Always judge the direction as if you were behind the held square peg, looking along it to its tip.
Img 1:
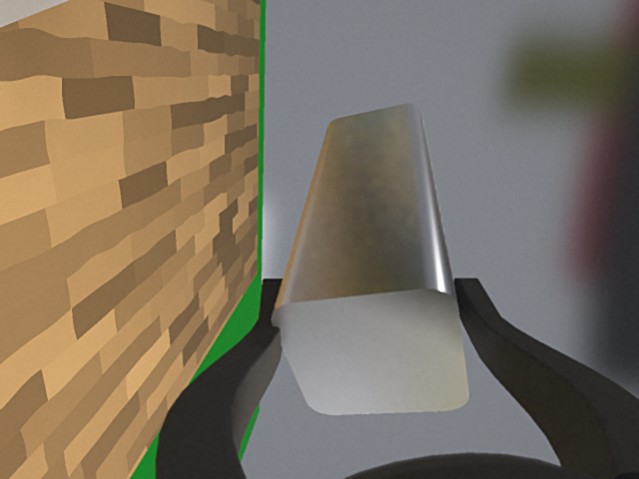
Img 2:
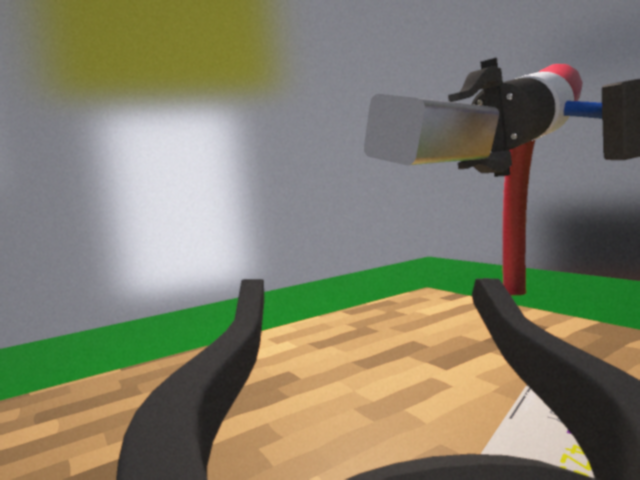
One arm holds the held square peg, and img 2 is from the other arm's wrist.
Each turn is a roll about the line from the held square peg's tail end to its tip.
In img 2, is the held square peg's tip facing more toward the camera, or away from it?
Toward
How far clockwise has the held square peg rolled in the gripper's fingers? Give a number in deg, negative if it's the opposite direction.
-17
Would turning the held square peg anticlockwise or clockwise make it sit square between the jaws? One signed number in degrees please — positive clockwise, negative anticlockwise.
17
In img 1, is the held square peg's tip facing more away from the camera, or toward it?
Away
